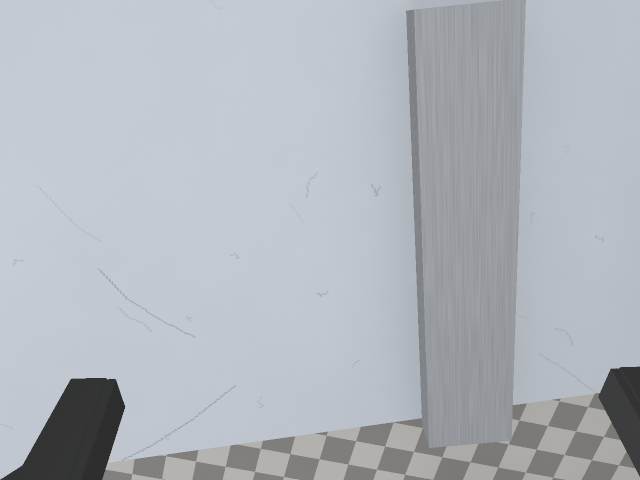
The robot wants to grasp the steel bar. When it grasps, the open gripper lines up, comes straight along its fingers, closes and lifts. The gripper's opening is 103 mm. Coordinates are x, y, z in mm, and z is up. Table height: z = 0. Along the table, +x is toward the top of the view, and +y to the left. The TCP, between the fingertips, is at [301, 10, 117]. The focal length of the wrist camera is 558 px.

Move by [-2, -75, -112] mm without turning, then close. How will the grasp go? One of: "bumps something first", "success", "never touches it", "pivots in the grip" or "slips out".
success
